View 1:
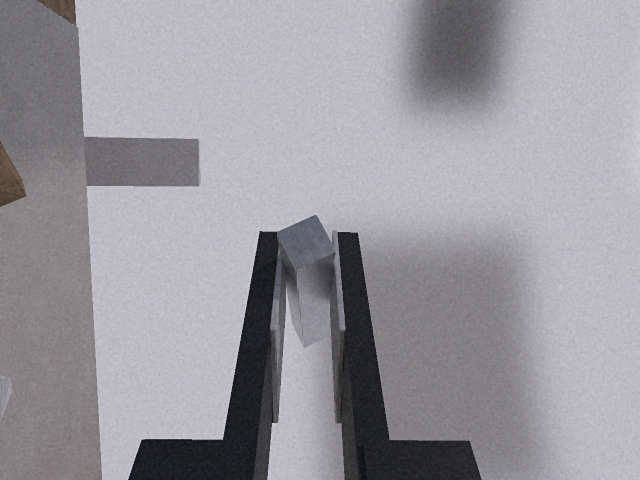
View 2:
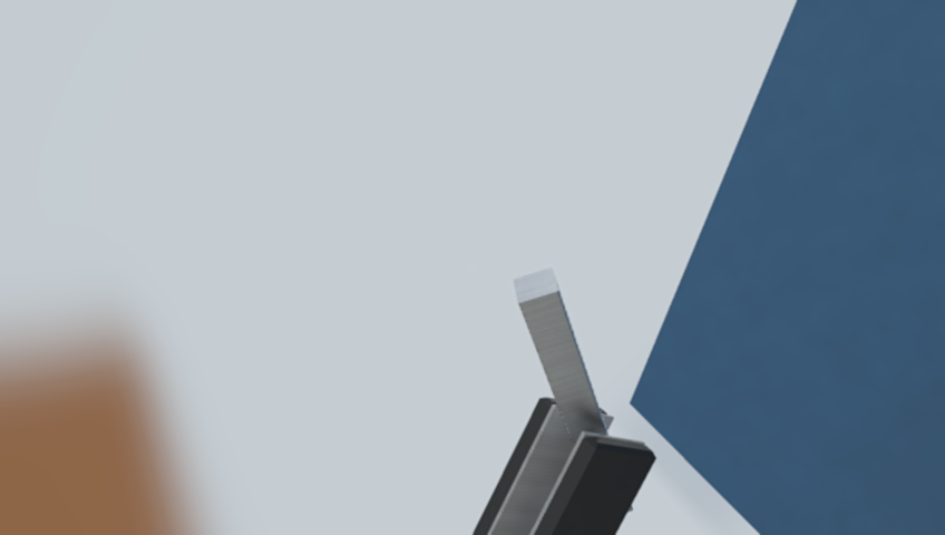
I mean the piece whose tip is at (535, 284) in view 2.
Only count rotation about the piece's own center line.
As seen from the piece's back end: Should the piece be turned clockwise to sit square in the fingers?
yes
